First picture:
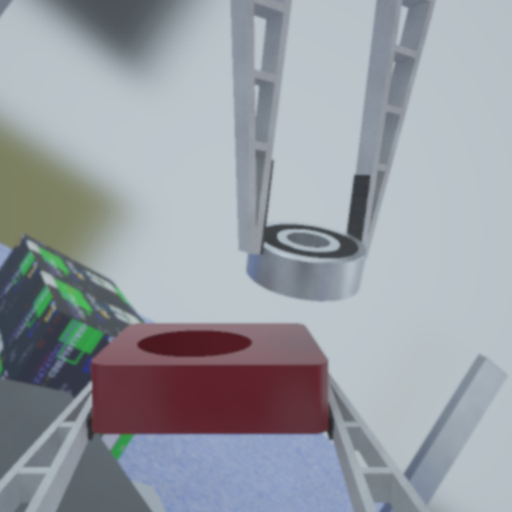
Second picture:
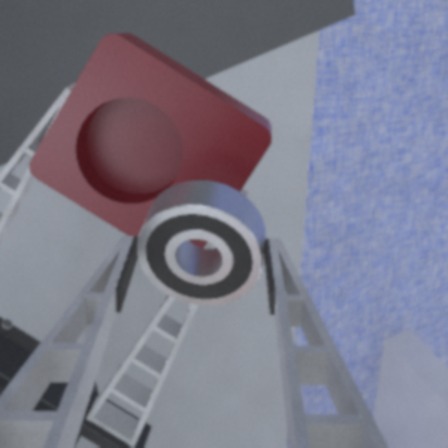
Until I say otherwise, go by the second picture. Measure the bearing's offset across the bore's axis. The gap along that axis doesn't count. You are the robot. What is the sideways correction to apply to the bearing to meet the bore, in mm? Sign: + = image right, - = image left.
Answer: -27.0 mm

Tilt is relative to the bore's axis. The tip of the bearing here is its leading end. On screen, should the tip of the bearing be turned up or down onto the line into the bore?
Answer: down

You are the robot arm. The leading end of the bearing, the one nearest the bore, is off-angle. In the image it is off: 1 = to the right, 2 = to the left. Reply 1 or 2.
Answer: 1

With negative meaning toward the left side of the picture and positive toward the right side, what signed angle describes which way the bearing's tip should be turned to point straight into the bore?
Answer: -4°

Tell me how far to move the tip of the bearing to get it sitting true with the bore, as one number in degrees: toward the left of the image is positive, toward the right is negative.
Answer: 4°

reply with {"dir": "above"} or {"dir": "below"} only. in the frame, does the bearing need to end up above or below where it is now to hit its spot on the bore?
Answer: {"dir": "above"}

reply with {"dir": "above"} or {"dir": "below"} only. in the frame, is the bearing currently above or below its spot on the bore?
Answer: {"dir": "below"}
